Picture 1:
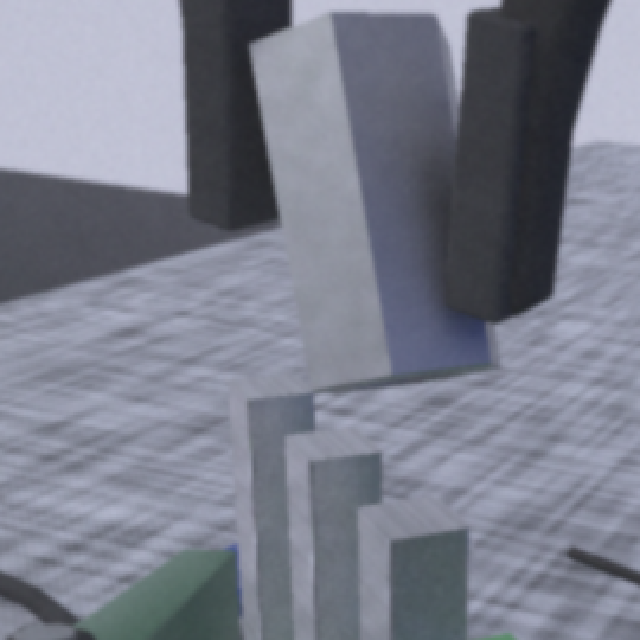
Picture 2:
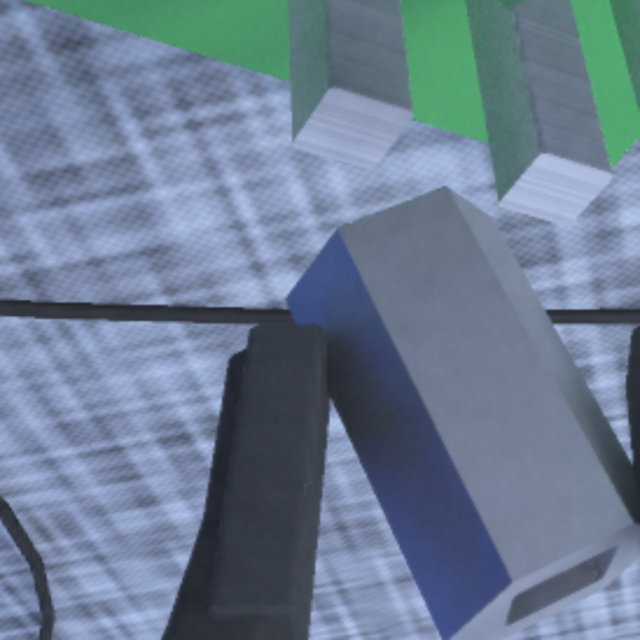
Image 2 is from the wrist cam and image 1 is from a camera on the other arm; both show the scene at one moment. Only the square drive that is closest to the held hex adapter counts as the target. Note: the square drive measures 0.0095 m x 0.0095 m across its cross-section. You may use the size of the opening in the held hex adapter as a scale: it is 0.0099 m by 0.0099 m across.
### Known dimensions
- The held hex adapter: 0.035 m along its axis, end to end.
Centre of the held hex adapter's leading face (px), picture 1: [410, 380]
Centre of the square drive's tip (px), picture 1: [413, 517]
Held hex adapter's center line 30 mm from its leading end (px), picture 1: [361, 92]
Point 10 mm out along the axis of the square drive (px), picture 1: [413, 430]
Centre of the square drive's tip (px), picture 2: [352, 129]
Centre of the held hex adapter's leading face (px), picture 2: [389, 254]
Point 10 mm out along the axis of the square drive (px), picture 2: [358, 204]
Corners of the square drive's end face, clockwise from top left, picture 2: [330, 86], [416, 112], [373, 170], [290, 146]
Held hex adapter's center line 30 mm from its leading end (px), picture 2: [534, 535]
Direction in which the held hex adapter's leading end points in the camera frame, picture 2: [-0.44, -0.75, 0.49]
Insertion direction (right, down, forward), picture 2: [-0.12, -0.71, 0.69]
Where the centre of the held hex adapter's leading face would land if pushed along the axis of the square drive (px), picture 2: [379, 146]
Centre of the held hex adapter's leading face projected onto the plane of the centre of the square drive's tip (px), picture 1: [410, 503]
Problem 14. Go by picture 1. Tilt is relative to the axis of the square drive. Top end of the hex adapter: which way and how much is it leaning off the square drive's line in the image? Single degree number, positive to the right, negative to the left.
-10°
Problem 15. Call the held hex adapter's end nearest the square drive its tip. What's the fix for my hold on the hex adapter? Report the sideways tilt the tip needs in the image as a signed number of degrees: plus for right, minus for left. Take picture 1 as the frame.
-10°
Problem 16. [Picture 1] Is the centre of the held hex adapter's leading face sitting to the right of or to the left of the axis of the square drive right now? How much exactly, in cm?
Left, 0.04 cm
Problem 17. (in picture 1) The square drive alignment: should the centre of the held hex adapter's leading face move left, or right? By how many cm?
Right, 0.04 cm
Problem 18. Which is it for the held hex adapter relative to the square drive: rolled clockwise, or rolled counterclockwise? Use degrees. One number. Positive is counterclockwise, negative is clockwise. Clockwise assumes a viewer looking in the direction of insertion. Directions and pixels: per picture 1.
29
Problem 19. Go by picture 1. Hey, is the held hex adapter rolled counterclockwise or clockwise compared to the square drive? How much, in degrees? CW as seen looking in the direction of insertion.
Counterclockwise, 29°
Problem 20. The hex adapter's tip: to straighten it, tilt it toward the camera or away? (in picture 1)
Away, by 20°.
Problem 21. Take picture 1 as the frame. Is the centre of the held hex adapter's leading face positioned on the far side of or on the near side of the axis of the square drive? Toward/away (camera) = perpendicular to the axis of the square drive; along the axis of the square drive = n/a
Far side
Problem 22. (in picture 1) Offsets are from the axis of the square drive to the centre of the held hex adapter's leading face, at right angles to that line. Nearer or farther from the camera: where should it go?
nearer
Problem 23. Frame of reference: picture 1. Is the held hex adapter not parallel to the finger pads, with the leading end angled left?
No
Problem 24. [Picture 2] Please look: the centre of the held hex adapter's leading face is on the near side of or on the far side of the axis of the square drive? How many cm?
Far side, 0.28 cm
